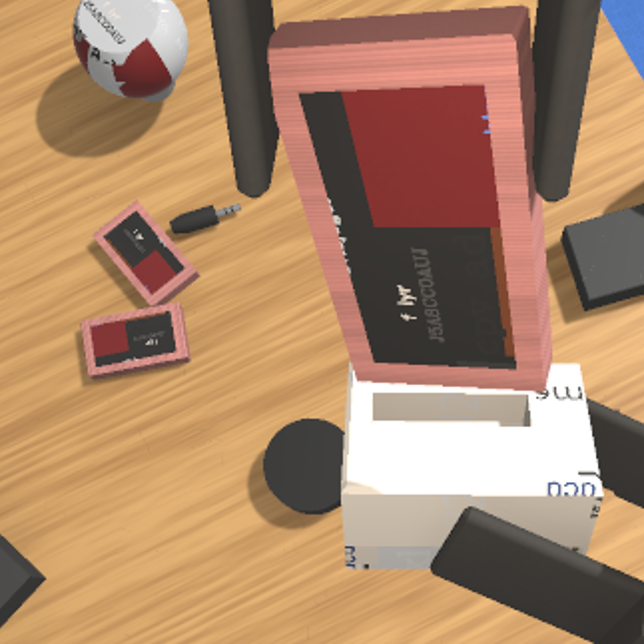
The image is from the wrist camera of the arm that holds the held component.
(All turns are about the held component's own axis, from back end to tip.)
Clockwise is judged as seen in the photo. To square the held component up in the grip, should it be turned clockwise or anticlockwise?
anticlockwise
